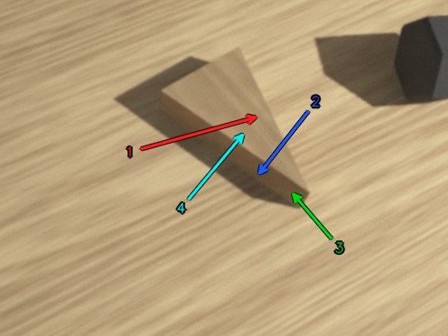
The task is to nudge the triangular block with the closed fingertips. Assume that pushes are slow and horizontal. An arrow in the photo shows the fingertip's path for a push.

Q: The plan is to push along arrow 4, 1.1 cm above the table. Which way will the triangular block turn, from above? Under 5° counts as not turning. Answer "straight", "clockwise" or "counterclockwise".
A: counterclockwise
